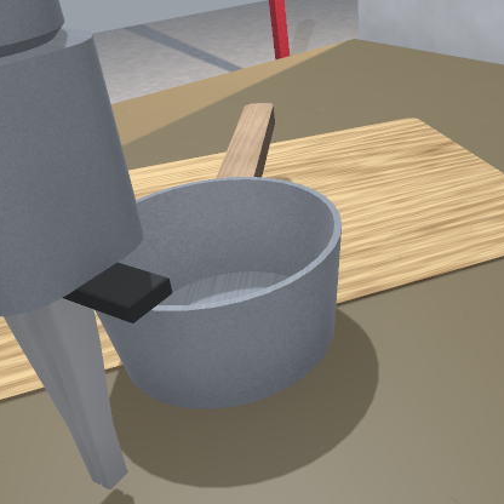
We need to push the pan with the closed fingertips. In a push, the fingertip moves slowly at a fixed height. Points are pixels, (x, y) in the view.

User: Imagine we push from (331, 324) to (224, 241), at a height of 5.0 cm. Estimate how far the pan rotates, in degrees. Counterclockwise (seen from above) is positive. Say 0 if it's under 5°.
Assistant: 0
